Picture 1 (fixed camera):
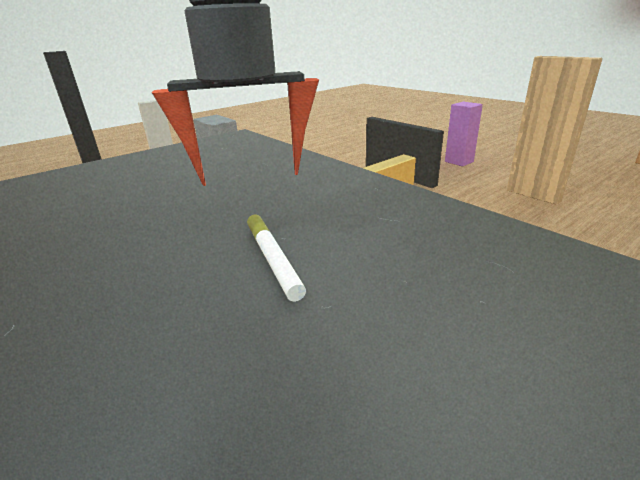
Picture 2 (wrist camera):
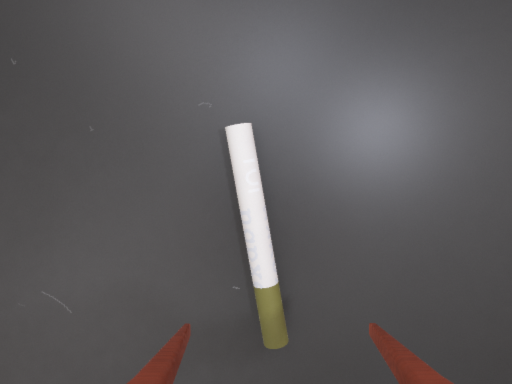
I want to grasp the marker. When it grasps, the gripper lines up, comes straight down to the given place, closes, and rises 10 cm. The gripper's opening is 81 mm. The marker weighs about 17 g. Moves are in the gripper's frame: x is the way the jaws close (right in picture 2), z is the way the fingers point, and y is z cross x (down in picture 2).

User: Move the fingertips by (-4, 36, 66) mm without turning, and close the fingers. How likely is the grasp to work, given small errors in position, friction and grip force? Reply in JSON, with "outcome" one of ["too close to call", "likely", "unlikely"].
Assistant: {"outcome": "likely"}

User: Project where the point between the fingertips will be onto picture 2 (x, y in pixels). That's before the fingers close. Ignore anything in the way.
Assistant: (267, 331)

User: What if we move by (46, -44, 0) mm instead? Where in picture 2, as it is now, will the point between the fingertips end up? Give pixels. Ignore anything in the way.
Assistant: (384, 232)

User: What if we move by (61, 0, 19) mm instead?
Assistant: (396, 309)
